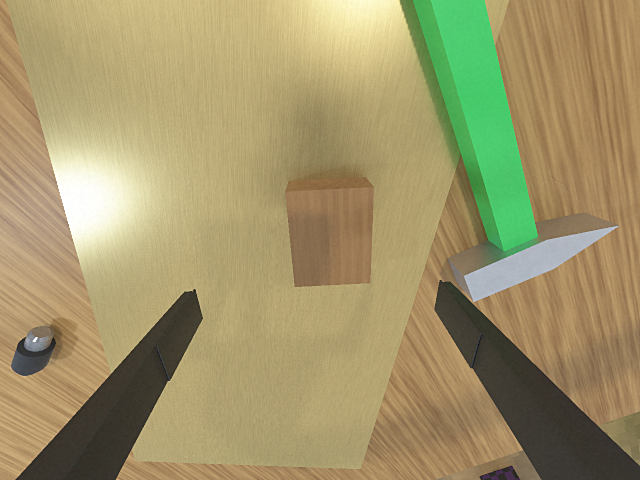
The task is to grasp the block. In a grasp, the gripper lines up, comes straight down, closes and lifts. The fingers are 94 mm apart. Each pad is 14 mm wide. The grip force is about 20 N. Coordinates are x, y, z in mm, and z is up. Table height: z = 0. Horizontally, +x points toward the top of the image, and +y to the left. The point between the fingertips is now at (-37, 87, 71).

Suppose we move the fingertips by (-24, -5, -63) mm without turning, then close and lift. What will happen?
It's held firmly, and lifts cleanly.

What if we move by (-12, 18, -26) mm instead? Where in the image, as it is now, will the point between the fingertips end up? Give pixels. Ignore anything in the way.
(281, 287)

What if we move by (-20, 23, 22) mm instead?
(254, 384)

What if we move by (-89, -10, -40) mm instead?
(332, 371)

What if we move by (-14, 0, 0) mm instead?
(319, 327)

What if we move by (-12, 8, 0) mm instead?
(299, 323)

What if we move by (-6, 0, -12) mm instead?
(318, 293)

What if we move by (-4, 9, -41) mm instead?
(299, 257)

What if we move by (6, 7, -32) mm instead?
(302, 249)
